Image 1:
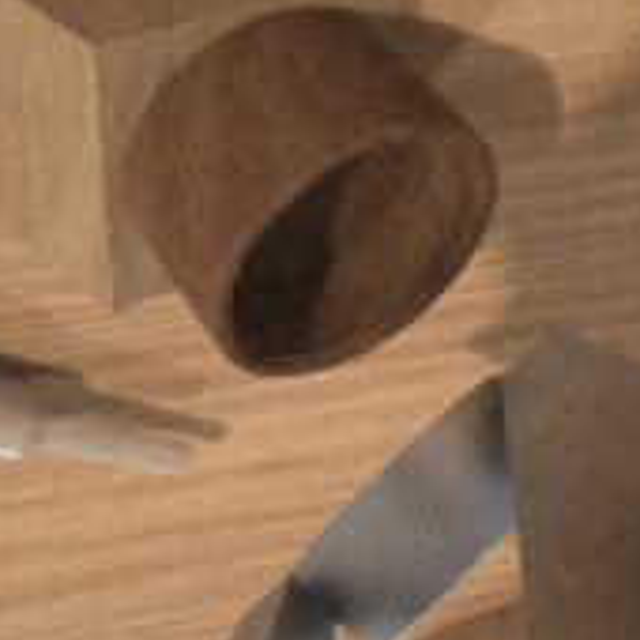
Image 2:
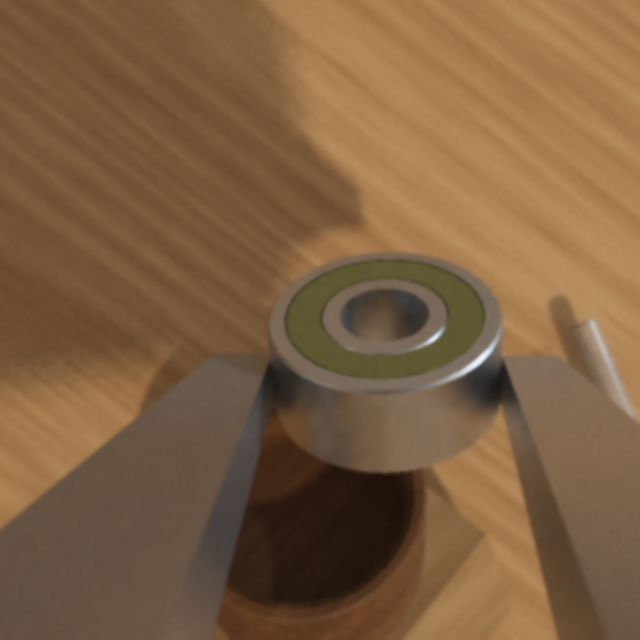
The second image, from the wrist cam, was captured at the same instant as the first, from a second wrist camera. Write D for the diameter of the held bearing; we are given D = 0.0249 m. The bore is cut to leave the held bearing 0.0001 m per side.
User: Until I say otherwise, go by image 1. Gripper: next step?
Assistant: Tilt the held bearing's rear end 6° to the left and 20° nearer to the camera, pivoting on its leading end. Move the held bearing 9 mm to the right and 8 mm nearer to the camera. Then guide it straight in.
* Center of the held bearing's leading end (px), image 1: (398, 472)
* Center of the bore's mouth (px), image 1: (363, 259)
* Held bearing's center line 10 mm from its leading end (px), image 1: (478, 558)
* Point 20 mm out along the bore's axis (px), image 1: (495, 422)
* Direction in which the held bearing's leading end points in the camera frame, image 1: [-0.69, -0.70, 0.19]
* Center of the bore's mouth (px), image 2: (300, 492)
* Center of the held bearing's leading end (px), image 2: (388, 390)
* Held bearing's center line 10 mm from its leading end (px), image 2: (384, 316)
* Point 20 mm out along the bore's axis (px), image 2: (285, 411)
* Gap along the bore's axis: 15 mm
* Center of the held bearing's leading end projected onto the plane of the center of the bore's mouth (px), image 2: (389, 450)
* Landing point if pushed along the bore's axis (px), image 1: (311, 355)

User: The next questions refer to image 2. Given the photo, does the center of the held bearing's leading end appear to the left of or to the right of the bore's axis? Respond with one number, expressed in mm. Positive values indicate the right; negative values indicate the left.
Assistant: 11

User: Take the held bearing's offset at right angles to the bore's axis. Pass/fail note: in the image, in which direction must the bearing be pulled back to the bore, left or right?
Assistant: Left
